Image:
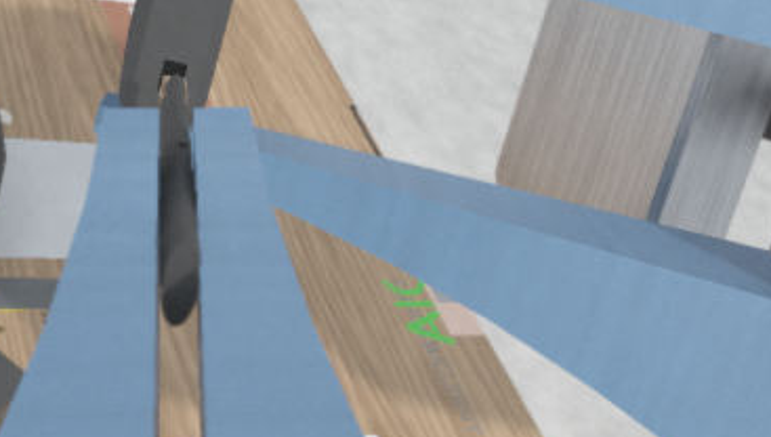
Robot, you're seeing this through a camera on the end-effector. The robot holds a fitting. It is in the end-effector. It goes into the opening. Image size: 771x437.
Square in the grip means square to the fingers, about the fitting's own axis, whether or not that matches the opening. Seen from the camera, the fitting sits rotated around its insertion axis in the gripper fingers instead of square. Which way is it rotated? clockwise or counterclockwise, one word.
clockwise
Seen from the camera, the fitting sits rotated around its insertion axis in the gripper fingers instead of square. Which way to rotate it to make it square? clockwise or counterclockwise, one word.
counterclockwise
